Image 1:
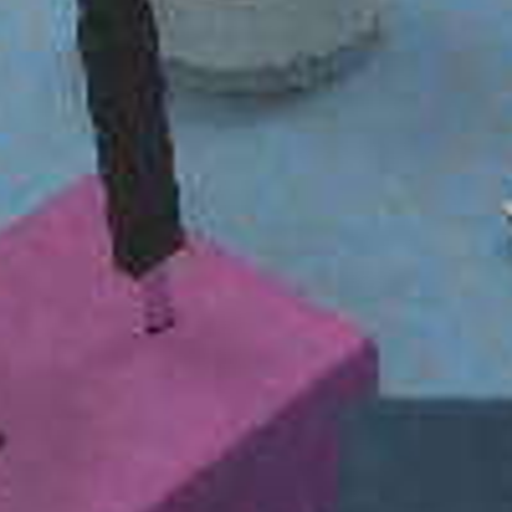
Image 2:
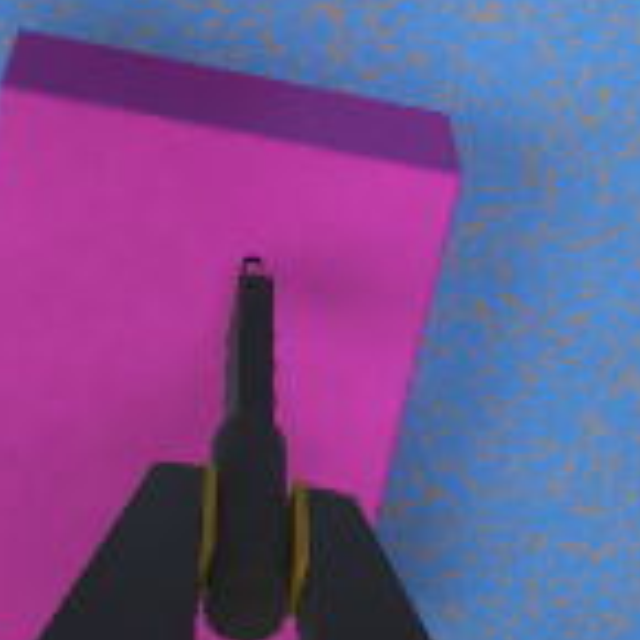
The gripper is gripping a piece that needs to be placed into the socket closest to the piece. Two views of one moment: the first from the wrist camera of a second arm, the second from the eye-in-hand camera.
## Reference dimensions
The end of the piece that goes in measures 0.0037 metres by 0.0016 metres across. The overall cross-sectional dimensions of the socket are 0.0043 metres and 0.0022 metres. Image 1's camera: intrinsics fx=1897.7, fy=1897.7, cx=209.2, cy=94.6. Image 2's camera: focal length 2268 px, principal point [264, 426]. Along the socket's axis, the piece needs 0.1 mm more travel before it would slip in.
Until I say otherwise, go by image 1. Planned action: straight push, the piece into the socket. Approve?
Yes. It's lined up and straight, so guide it straight in.

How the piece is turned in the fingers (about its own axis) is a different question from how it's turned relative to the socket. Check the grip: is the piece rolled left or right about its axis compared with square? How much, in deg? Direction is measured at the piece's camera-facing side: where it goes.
Unclear from this view: somewhere between 20 deg left and 10 deg right. A closer look or another angle would help.
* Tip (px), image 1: [160, 323]
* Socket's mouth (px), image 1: [160, 324]
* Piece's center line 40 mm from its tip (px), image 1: [116, 29]
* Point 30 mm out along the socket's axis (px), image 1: [128, 110]
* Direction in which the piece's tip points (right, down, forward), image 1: [0.10, 0.82, 0.56]
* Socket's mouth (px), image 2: [250, 273]
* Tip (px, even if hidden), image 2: [250, 274]
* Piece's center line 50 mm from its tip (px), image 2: [247, 488]
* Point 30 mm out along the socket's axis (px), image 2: [248, 391]
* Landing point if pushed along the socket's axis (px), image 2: [250, 273]
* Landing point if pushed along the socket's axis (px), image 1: [160, 324]

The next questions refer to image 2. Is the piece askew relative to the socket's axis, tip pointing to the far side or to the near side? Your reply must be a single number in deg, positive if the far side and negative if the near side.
0

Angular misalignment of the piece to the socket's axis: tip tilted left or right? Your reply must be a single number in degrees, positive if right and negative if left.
0
